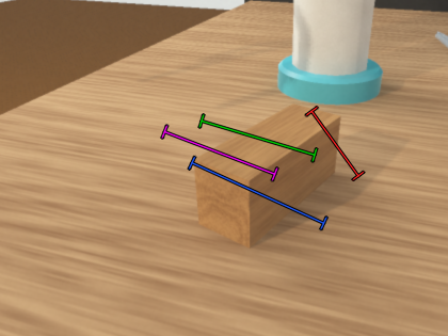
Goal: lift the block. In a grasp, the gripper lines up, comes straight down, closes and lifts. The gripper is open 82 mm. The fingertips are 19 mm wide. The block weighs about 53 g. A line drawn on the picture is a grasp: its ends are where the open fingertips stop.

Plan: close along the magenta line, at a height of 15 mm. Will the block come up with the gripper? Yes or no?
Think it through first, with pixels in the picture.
Open fingertips: (164, 131) and (274, 174)
Way in: a finger hits the block at (287, 132).
Answer: No
